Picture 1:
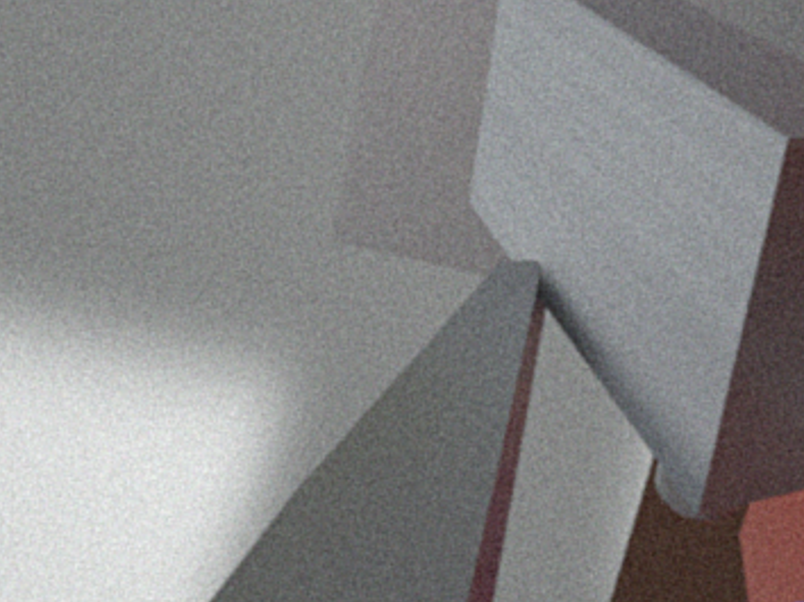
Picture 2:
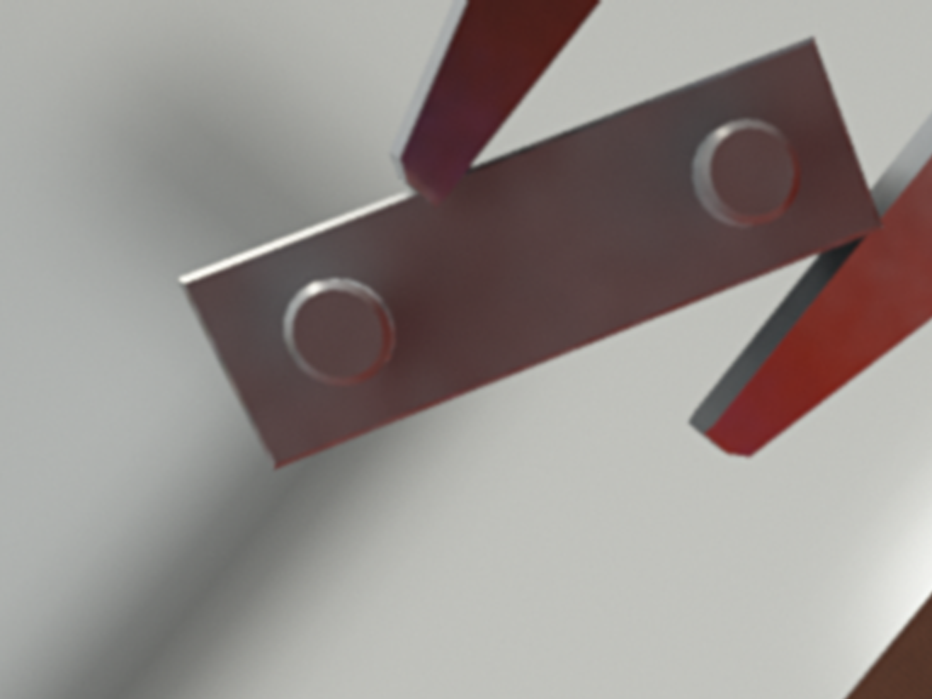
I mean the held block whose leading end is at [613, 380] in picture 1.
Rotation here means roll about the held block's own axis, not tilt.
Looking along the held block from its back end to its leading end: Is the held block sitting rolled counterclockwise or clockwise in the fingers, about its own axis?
Counterclockwise
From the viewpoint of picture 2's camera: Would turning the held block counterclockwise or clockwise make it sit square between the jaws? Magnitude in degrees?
Counterclockwise, 28°
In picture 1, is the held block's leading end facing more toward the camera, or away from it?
Away
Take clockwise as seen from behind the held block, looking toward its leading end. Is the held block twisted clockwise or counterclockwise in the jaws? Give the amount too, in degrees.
Counterclockwise, 28°
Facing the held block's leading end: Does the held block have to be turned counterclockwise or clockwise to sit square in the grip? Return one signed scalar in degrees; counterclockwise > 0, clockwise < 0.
28
